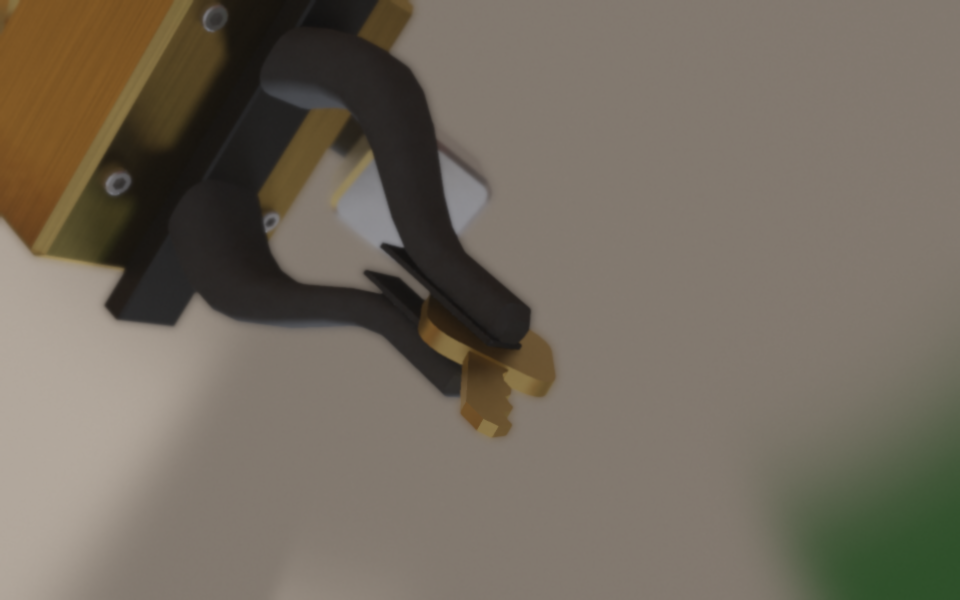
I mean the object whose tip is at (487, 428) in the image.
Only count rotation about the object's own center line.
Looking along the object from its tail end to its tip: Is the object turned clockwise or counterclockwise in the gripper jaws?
clockwise

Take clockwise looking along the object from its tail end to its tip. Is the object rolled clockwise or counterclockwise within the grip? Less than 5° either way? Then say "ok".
clockwise

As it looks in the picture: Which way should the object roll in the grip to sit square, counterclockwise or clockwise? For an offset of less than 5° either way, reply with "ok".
clockwise

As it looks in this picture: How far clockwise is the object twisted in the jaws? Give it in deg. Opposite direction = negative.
-6
